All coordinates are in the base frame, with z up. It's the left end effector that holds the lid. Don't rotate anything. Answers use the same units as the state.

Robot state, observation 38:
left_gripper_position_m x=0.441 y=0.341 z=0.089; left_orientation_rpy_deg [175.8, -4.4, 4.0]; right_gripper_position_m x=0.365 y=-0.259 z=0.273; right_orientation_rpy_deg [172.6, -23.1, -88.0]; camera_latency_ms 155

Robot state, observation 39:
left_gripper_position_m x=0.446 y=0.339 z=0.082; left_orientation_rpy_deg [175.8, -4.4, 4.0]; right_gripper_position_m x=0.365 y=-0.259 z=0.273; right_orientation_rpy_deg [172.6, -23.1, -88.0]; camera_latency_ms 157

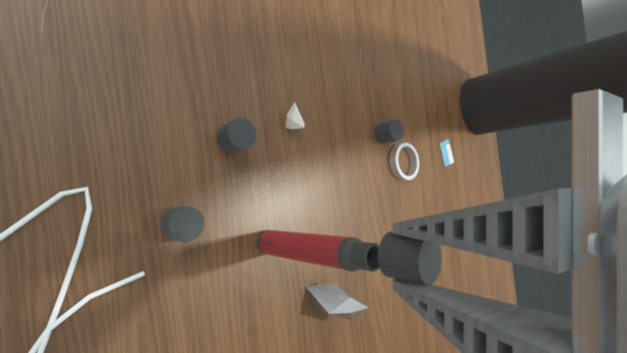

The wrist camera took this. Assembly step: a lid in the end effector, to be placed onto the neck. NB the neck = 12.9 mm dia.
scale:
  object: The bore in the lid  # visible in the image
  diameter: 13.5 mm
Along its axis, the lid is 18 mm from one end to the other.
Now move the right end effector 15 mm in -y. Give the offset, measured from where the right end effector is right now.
x=0.000 y=-0.015 z=0.000
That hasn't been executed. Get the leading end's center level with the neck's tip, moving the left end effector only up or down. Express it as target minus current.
x=0.000 y=0.000 z=-0.010
